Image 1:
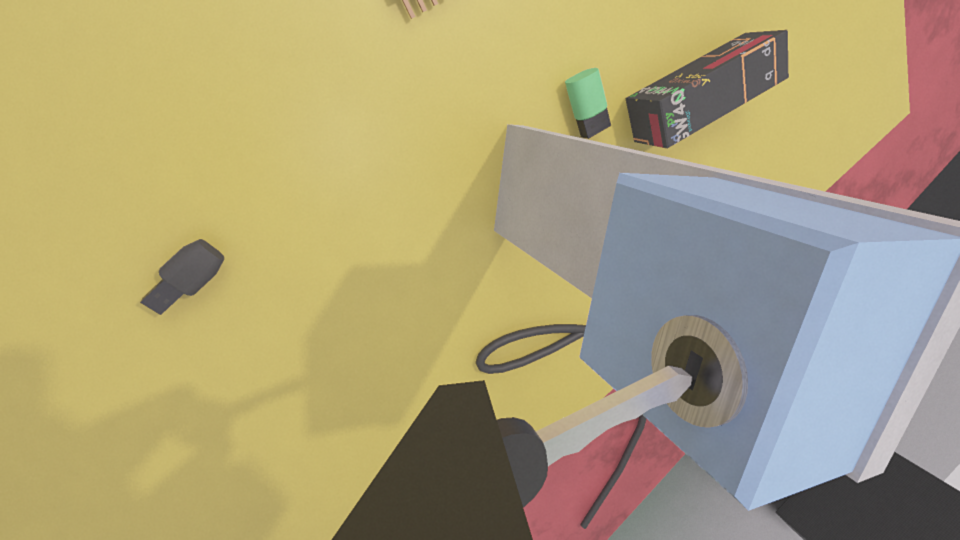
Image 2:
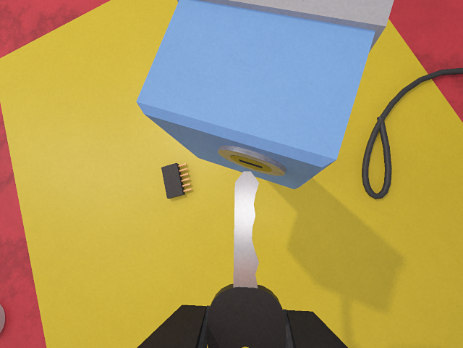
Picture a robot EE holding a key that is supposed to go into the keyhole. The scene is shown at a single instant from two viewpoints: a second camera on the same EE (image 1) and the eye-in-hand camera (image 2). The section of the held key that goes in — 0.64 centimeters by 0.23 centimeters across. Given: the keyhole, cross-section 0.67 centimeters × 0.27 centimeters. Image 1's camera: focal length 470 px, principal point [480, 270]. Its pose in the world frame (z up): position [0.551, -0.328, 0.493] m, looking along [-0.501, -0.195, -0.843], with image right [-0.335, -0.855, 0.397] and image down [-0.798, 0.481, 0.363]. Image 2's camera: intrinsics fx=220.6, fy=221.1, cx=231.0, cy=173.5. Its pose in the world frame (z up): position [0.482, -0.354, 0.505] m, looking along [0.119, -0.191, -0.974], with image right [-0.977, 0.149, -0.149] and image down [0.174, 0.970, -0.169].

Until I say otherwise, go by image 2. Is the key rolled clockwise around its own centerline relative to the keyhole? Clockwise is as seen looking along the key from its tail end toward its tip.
Yes

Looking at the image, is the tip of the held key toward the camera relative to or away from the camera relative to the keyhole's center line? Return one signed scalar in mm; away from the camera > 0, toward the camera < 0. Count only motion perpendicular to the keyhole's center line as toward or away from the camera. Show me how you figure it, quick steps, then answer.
Image 2: tip at [247, 172], keyhole at [250, 163]
Image 1: tip at [686, 376], keyhole at [692, 370]
Let g be the gap along the axis, d the offset away from image 2's camera, and s the offset to the right in image 2
s ≈ -0.2 mm
In image 2 it looks 2.4 mm out along the axis: 0.98 g + 0.18 d = 2.4
In image 1 it looks 0.8 mm across the axis (down is positive): -0.74 d + 0.67 s = 0.8
Solving: g = 2.7 mm, d = -1.3 mm
Final answer: -1.3

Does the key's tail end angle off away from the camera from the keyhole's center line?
No

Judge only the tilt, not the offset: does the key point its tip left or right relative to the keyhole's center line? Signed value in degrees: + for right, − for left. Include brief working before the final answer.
Tip at [247, 172]
30 mm back along its center line: [246, 291]
If it were straight, that would be at [208, 282]
The difference has a component of 37.9 px right
At about 4.01 px/mm, that's 37.9 / 4.01 = 9.5 mm
Its tail end leans asin(9.5 / 30) = 18° that way, so its tip points left
Final answer: -18
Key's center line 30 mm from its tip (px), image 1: [533, 454]
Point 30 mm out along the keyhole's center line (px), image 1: [546, 396]
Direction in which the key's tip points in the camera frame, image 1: [0.90, -0.34, 0.27]
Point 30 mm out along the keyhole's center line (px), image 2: [213, 270]
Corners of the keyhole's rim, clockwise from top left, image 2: [238, 159], [262, 166], [262, 168], [239, 161]
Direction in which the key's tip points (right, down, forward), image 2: [0.02, -0.99, 0.16]
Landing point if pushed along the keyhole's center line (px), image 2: [250, 162]
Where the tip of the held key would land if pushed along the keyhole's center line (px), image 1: [697, 374]

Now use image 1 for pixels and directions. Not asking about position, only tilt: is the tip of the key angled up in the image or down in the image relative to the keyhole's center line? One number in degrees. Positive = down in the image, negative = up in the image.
-14

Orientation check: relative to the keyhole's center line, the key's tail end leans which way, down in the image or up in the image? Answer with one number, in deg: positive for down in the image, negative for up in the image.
14

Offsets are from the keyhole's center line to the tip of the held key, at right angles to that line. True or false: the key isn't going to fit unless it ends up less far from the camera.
False

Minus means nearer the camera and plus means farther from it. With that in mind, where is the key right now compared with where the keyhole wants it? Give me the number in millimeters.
-0.9 mm
